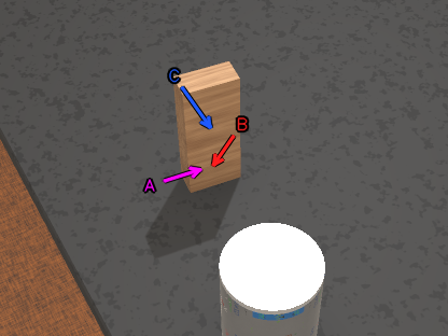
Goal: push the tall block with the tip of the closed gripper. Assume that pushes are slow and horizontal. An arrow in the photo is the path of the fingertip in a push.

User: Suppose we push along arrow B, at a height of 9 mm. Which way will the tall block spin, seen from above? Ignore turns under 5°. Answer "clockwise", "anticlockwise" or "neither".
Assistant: clockwise
